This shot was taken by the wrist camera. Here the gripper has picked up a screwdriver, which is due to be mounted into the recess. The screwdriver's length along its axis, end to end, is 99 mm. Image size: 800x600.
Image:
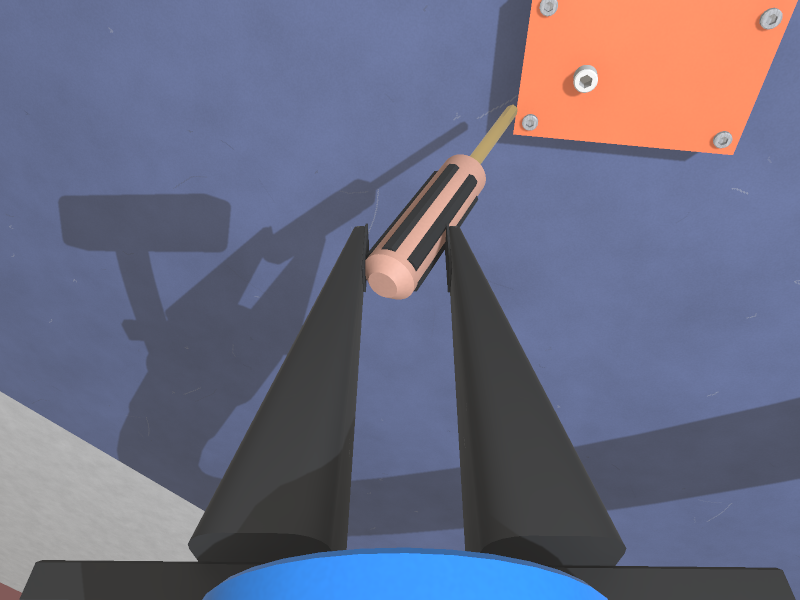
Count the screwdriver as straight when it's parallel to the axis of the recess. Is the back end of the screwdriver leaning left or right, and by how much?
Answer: Left, 14°
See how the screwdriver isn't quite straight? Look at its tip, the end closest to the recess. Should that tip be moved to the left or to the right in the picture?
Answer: Left
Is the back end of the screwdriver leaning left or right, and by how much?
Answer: Left, 14°
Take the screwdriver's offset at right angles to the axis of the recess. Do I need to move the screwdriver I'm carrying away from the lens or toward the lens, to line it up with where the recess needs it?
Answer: I need to move it toward the lens.
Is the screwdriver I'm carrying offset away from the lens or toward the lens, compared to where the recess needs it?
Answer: It's offset away from the lens.
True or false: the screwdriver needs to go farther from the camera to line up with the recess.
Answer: False
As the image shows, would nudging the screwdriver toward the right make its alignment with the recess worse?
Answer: No
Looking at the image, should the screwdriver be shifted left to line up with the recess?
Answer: No
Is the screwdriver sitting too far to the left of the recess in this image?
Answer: Yes
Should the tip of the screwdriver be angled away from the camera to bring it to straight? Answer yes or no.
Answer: yes
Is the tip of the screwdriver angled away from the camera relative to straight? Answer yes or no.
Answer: no
